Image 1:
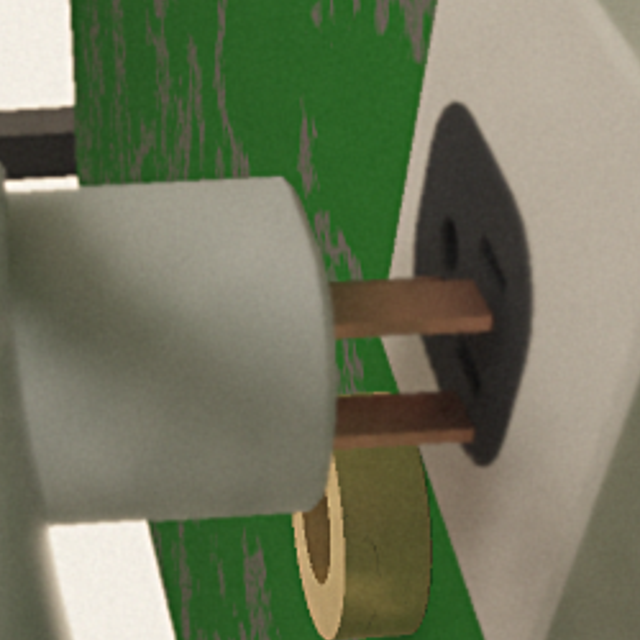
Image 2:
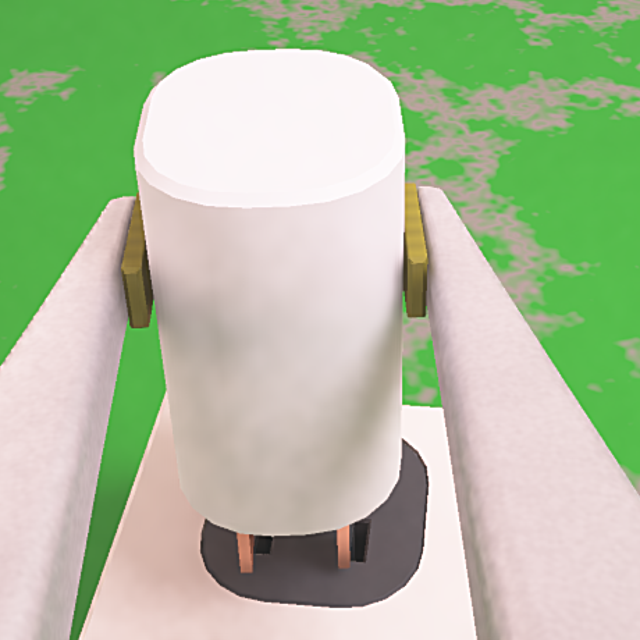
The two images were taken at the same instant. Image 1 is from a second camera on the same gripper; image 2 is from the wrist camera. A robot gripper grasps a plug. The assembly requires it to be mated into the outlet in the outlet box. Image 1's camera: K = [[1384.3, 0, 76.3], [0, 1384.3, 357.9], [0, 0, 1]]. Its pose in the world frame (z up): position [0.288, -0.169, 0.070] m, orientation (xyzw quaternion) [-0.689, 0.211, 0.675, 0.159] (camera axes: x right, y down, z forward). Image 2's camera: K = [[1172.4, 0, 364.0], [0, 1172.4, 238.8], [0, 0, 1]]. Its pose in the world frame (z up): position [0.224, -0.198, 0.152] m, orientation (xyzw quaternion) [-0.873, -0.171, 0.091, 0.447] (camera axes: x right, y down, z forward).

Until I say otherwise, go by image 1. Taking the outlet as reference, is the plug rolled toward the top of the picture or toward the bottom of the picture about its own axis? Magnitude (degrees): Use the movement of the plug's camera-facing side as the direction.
up, 9°

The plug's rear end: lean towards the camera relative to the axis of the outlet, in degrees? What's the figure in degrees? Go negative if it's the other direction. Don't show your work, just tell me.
-1

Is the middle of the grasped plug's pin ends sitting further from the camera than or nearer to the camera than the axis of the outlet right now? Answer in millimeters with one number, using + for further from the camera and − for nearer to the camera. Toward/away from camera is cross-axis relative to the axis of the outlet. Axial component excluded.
-1.5

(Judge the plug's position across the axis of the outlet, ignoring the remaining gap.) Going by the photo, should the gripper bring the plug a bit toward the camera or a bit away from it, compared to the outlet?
A bit away from the camera, 1.5 mm.
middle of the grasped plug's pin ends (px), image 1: (460, 331)
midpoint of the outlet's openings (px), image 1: (464, 283)
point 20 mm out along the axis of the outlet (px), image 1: (262, 296)
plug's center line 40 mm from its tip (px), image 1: (48, 354)
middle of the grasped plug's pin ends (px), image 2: (295, 523)
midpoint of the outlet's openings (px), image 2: (317, 507)
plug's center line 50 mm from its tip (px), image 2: (276, 218)
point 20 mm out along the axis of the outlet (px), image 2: (313, 402)
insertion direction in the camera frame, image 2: [0.01, 0.81, 0.58]
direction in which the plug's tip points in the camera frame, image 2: [0.01, 0.82, 0.57]
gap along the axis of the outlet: 1.2 mm
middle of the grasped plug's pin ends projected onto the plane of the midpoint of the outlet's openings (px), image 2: (296, 529)
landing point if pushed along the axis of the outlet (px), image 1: (472, 330)
